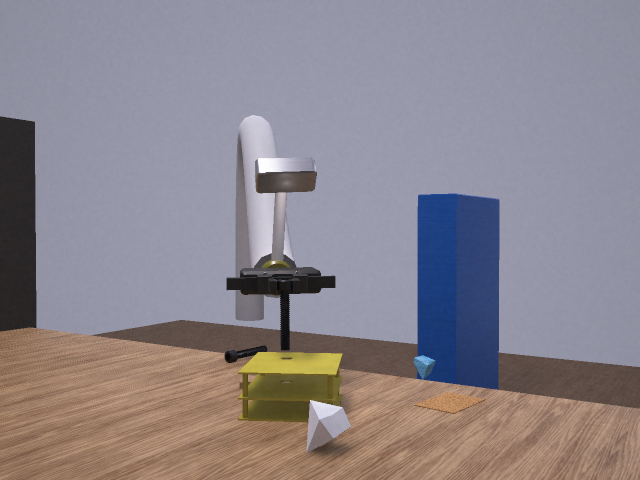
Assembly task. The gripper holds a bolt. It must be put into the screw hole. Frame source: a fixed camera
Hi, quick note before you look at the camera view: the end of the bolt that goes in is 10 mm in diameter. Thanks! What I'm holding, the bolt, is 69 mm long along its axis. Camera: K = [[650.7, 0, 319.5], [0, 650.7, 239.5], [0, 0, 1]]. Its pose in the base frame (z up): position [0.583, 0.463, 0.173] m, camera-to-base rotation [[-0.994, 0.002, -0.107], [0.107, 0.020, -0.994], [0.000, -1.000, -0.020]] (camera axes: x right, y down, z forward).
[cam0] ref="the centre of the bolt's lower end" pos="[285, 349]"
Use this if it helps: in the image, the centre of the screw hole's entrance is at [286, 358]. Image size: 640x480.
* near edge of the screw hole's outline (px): [286, 359]
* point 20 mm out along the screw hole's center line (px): [286, 338]
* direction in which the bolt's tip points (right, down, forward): [0.01, 1.00, 0.02]
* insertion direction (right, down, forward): [0.00, 1.00, 0.02]
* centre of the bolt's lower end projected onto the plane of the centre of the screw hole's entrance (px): [285, 358]
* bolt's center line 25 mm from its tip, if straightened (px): [285, 324]
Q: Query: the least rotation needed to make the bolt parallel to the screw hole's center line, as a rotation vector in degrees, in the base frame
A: [0, -1, 0]
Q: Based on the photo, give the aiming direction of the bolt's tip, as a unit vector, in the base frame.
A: [-0.01, 0.00, -1.00]
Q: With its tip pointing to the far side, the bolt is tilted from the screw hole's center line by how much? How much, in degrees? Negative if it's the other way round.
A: 0
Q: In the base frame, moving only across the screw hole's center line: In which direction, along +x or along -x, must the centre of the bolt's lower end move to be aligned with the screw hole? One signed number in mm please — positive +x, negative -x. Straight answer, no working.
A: -1.1
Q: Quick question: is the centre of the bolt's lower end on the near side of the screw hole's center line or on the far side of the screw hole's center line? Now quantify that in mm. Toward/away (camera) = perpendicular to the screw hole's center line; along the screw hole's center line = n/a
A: Unclear from this view: somewhere between 13.0 mm to the near side and 8.0 mm to the far side. I'd look again from closer, or from another side.
